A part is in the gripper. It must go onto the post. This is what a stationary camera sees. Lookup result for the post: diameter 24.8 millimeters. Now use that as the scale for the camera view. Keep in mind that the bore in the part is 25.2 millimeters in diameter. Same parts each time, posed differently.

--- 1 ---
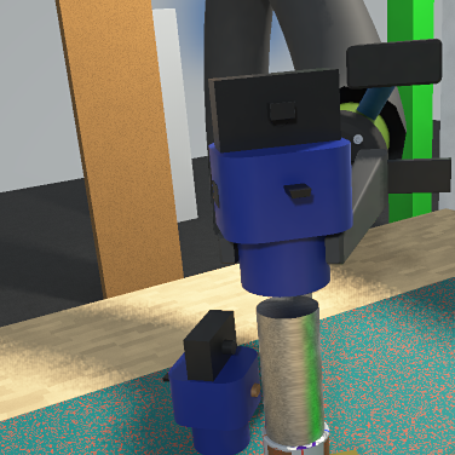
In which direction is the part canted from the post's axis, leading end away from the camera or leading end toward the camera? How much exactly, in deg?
0.0°
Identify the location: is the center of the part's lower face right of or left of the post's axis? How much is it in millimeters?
0.0 mm
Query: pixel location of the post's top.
[287, 306]

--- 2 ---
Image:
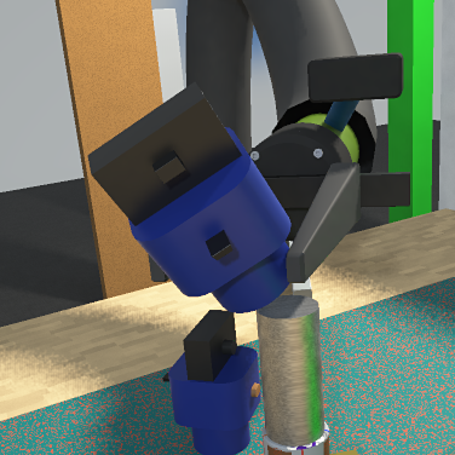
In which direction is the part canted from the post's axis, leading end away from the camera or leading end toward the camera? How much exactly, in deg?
Away, 23.5°
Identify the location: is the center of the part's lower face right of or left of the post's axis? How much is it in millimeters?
Left, 11.3 mm
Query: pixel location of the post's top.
[287, 306]

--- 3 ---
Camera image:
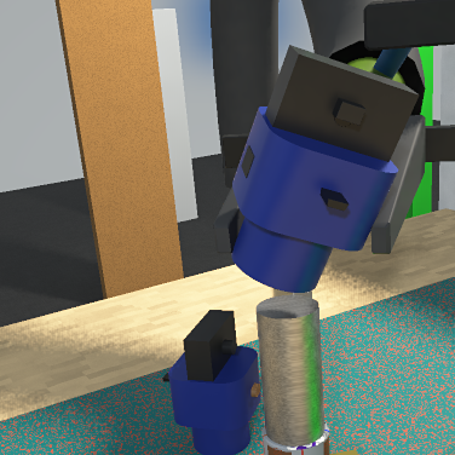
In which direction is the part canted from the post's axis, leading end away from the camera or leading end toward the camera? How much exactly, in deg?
Away, 6.7°
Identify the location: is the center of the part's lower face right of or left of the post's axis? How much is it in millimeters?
Left, 4.0 mm
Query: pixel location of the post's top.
[287, 306]

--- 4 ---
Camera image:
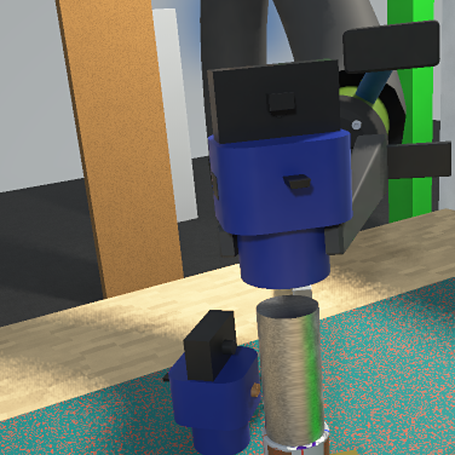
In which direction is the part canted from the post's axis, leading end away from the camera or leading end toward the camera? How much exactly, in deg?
0.0°
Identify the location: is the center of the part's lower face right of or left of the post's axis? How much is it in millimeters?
0.0 mm
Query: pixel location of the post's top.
[287, 306]

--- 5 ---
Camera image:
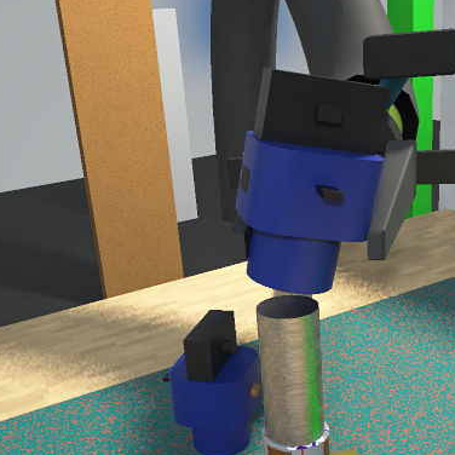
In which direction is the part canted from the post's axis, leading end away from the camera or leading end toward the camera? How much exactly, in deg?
Toward, 1.6°
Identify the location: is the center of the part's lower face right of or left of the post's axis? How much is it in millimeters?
Right, 1.3 mm
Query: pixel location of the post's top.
[287, 306]

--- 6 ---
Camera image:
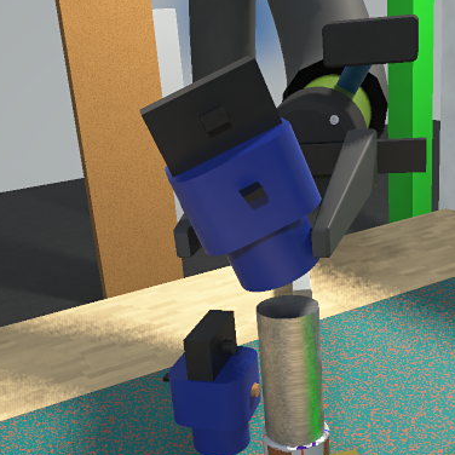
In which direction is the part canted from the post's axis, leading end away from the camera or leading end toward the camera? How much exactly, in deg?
Away, 6.3°
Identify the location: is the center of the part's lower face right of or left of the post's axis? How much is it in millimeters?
Left, 1.5 mm
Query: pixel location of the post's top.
[287, 306]

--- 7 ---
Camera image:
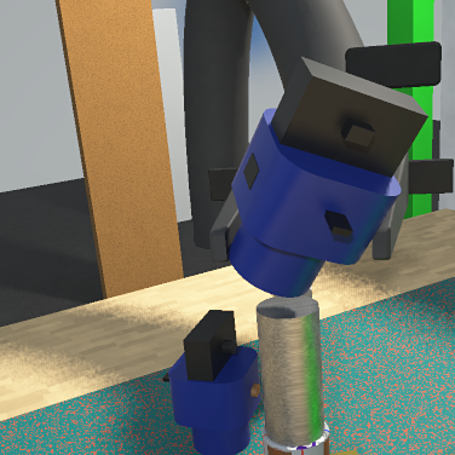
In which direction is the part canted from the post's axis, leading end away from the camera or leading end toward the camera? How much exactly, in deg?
Away, 16.2°
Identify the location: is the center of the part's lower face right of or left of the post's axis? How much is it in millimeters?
Left, 5.8 mm
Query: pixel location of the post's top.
[287, 306]

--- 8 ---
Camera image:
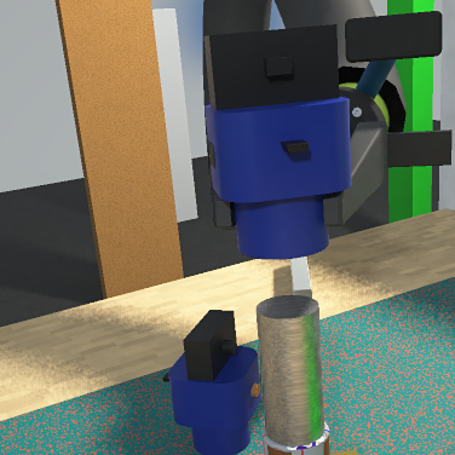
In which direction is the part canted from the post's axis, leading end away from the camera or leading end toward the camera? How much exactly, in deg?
Toward, 0.4°
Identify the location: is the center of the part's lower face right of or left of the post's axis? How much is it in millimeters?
0.0 mm
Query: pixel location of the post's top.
[287, 306]
